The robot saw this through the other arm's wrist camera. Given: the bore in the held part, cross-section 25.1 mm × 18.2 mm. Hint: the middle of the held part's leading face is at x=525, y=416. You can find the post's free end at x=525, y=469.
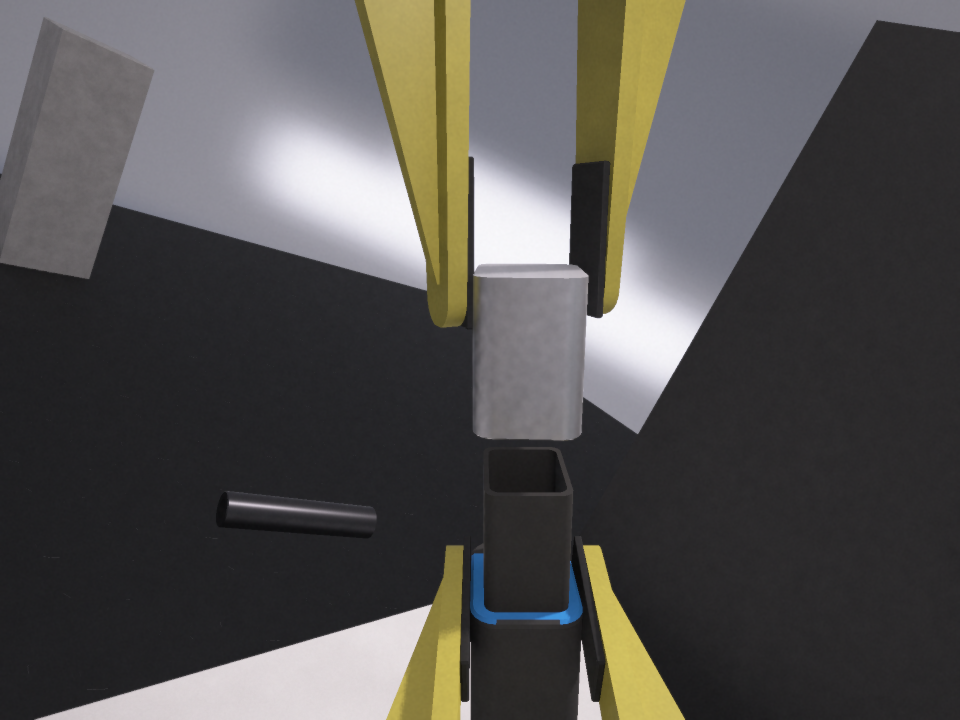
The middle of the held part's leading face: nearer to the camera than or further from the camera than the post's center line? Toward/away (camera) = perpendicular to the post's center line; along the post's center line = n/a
Further
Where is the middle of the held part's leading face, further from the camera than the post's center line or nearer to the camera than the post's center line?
Further
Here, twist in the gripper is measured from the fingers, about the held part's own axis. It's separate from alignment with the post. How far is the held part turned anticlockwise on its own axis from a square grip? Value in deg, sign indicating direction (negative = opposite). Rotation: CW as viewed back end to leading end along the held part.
-27
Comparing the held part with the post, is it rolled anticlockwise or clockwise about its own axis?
Clockwise
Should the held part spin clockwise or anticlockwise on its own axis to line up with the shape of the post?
Anticlockwise
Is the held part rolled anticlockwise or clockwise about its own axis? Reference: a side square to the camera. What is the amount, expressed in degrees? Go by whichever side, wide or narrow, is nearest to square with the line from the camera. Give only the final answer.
2° anticlockwise
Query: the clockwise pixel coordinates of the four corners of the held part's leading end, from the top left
x=478, y=395, x=570, y=396, x=583, y=442, x=471, y=439
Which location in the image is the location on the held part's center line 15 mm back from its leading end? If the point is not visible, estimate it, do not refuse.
x=527, y=343
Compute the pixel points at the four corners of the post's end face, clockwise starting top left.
x=483, y=446, x=559, y=446, x=575, y=496, x=484, y=496
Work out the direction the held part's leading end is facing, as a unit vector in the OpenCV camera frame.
[0.00, 0.97, 0.24]
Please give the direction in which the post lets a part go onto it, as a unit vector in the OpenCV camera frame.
[0.00, 0.97, 0.25]
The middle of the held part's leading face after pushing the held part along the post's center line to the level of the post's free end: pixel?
x=524, y=461
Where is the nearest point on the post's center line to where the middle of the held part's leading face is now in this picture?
x=526, y=422
